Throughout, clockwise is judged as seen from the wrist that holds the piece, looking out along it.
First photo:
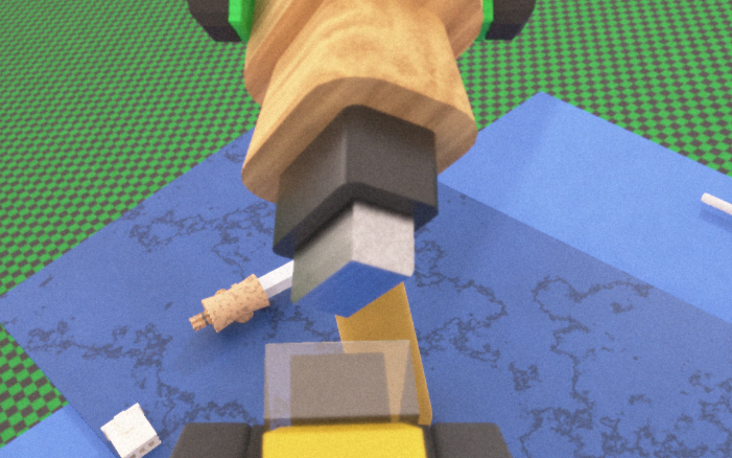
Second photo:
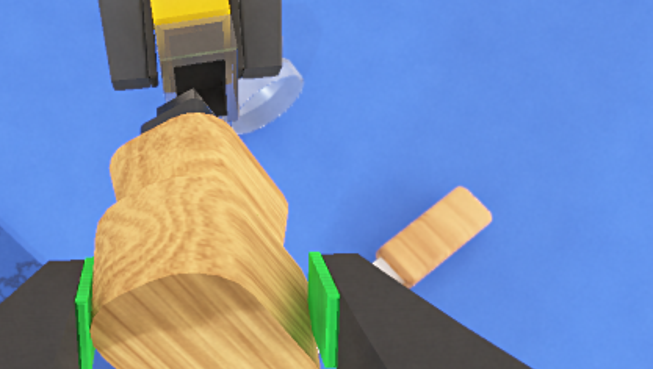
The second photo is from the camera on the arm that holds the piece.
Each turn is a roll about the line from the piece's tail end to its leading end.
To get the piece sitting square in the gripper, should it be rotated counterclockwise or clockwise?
Clockwise
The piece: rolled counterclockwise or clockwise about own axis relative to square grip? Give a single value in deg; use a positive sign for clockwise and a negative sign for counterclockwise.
-32
